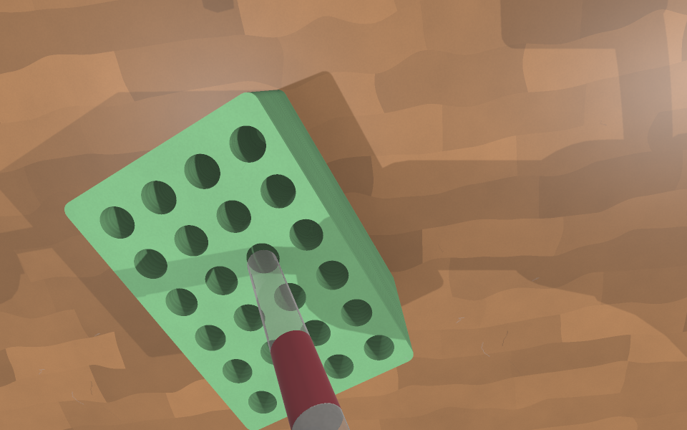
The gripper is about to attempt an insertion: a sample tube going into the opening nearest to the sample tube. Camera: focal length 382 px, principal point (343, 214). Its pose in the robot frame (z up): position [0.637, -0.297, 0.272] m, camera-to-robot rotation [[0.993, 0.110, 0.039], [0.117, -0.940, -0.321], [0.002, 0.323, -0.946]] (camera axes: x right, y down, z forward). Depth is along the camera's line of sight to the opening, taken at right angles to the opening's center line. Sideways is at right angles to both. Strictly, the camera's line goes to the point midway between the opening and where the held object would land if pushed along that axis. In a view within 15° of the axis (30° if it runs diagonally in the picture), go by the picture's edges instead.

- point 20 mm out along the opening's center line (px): (251, 283)

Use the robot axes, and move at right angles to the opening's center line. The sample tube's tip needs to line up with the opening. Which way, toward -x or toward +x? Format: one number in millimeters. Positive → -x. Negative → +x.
0.1

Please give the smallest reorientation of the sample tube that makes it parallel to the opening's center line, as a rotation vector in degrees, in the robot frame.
[-1, -21, 0]
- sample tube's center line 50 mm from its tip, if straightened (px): (224, 344)
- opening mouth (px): (263, 258)
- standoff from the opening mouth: 2.0 mm
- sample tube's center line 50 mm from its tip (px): (291, 346)
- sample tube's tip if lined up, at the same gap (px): (262, 260)
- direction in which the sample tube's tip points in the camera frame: [-0.35, -0.36, 0.86]
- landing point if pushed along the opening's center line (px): (263, 260)
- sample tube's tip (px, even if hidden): (262, 262)

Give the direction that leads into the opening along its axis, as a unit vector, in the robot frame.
[0.00, 0.00, -1.00]
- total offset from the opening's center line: 0.7 mm
